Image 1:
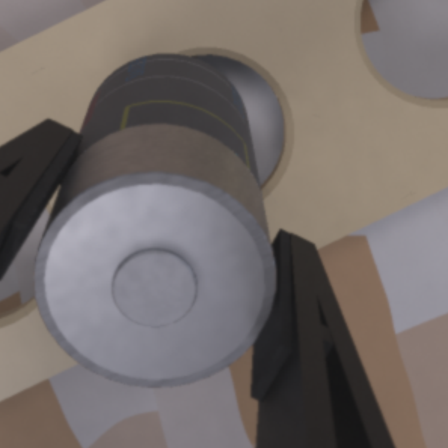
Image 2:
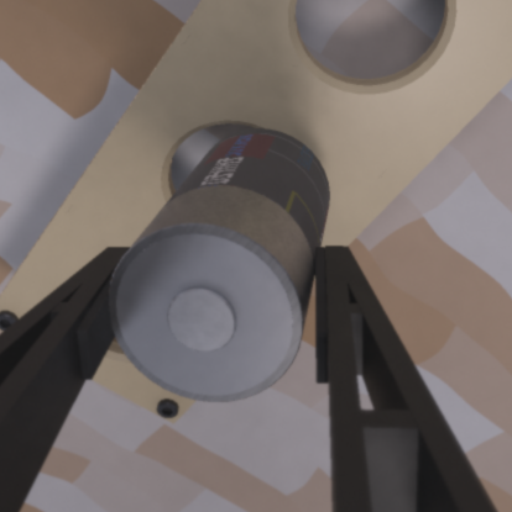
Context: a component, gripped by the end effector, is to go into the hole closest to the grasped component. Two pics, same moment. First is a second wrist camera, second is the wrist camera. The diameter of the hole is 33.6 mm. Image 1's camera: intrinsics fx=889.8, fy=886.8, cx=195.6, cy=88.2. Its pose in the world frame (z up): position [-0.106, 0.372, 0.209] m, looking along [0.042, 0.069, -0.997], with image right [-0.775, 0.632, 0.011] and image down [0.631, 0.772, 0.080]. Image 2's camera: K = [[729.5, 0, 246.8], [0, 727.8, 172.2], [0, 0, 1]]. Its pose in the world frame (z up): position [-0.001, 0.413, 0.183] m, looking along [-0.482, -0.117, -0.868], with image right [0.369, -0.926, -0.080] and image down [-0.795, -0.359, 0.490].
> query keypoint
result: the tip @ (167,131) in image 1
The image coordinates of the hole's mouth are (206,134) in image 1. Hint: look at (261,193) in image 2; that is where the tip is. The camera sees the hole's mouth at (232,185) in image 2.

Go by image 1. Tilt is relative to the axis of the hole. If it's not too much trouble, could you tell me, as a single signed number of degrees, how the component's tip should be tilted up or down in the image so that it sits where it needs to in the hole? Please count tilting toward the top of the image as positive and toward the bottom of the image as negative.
-13°

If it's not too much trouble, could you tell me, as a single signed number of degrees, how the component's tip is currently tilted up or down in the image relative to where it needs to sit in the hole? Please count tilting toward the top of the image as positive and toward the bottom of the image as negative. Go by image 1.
+13°

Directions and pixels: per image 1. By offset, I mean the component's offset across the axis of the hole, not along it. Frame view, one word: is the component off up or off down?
up
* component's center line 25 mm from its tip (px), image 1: (163,180)
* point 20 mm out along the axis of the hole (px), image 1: (209,148)
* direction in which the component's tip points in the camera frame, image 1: [0.00, -0.29, 0.96]
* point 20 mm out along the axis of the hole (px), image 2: (224,229)
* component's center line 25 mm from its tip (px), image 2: (243,233)
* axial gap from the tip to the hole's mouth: 0.76 cm
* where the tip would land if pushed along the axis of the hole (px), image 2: (263,178)
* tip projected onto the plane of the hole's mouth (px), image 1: (167,127)

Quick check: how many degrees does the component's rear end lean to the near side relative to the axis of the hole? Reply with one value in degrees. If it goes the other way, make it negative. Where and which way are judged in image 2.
10

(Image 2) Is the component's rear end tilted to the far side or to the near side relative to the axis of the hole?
near side
